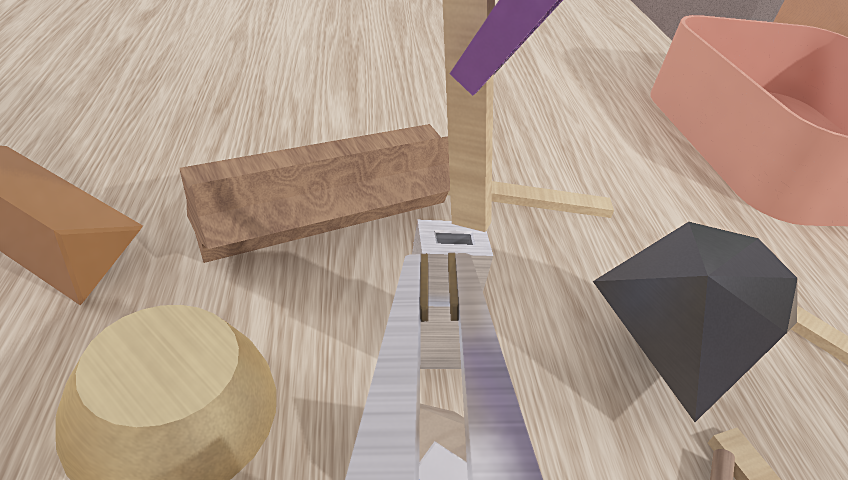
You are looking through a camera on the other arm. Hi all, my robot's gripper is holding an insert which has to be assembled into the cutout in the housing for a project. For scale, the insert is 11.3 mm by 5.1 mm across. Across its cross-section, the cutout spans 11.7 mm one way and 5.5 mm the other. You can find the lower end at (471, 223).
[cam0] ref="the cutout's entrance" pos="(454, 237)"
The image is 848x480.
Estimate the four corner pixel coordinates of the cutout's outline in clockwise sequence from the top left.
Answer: (435, 231), (470, 232), (473, 243), (437, 242)

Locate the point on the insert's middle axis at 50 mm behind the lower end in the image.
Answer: (469, 72)

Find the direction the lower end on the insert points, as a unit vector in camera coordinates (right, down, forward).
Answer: [0.06, 0.76, 0.65]

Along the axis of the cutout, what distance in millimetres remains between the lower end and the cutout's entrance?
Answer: 8.3 mm

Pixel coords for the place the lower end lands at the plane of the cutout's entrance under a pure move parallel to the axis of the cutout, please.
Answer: (466, 243)

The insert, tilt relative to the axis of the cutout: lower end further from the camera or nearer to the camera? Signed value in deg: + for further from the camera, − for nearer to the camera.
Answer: +3

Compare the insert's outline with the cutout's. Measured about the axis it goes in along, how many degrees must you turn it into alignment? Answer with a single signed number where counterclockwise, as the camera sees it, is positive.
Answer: +31 degrees

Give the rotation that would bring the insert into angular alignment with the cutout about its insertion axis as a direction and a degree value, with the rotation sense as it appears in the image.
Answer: anticlockwise 31 deg

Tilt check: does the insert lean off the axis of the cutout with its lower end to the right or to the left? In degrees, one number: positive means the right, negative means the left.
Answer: +11

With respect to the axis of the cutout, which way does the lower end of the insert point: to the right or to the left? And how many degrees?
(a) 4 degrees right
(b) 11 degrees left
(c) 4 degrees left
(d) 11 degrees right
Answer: d

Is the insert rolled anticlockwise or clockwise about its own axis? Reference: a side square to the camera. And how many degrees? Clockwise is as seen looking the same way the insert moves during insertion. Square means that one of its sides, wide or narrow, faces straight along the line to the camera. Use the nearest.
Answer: clockwise, 23 degrees
